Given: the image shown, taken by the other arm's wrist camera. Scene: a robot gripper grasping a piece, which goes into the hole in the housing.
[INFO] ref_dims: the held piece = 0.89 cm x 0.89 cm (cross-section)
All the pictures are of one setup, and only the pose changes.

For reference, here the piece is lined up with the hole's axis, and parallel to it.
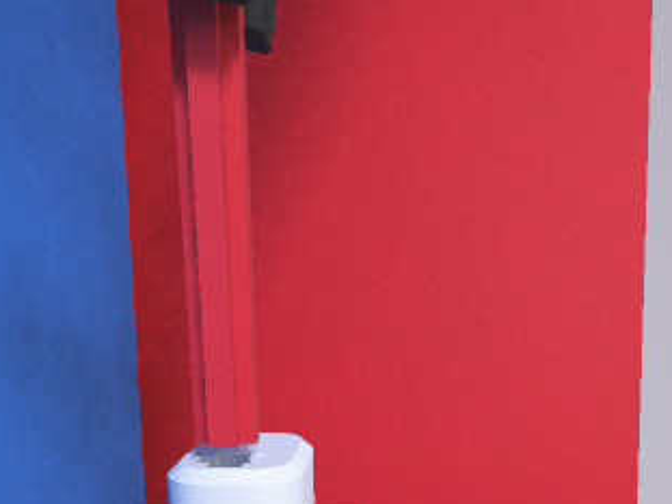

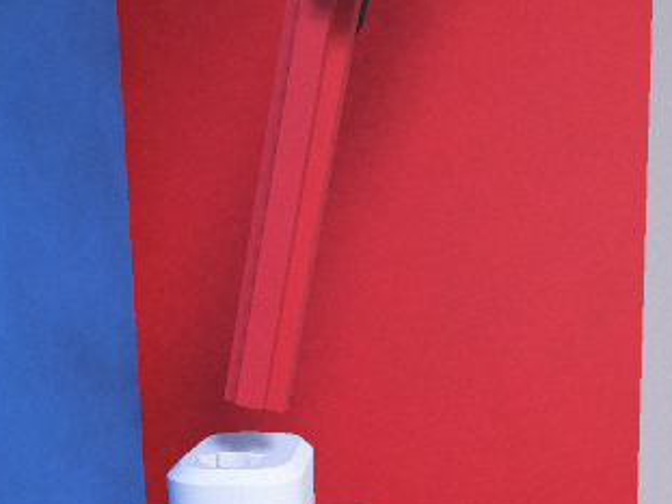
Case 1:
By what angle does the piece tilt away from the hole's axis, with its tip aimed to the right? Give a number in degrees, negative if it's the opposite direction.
-11.6
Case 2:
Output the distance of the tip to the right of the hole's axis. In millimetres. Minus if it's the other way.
+4
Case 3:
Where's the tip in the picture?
[256, 404]

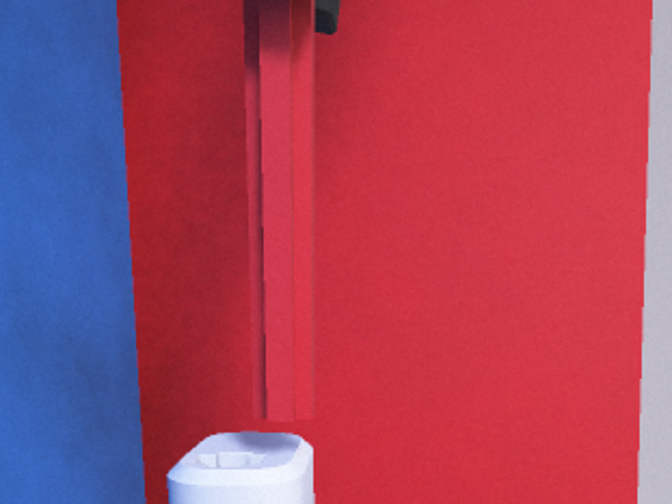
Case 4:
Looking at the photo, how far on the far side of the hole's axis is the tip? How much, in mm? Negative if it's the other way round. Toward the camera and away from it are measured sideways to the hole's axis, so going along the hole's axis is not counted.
+1
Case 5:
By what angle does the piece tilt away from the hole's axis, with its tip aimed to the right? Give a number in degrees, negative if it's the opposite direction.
-0.8
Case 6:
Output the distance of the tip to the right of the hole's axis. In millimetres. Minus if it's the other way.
+9
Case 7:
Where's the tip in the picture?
[284, 416]

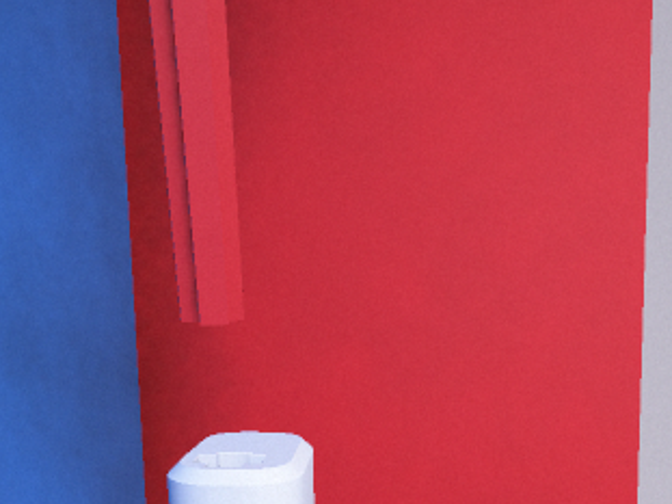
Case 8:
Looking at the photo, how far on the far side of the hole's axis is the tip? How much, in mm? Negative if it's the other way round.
+1
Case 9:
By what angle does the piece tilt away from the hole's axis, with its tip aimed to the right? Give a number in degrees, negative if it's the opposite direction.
+1.4
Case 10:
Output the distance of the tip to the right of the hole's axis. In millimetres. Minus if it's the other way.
-1
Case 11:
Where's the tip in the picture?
[212, 318]

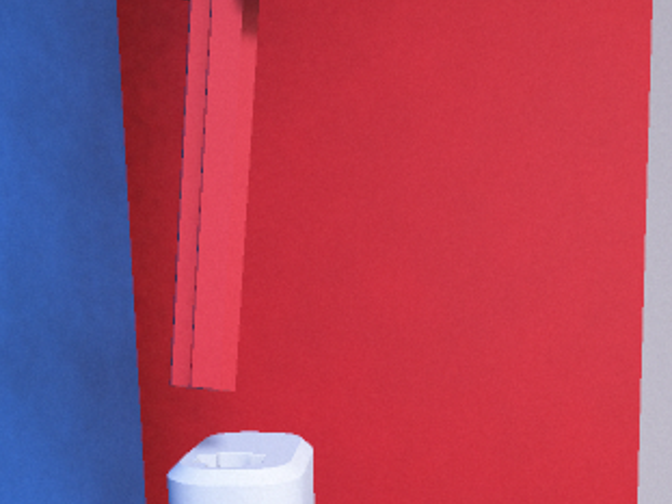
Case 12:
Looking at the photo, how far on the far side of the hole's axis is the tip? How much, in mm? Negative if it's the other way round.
-2
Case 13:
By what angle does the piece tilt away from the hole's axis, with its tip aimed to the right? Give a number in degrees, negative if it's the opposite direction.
-6.4
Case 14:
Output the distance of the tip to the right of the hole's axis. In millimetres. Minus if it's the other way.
-3
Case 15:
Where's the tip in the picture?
[202, 388]

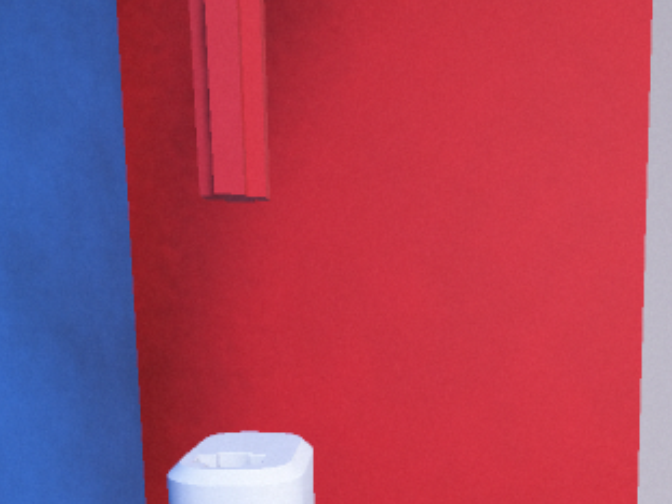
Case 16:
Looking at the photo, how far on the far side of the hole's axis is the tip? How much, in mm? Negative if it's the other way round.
-1
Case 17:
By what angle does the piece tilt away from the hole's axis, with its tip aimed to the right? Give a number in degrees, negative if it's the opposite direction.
0.0
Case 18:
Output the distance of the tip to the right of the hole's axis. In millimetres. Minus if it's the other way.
+3
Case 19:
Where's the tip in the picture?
[235, 198]
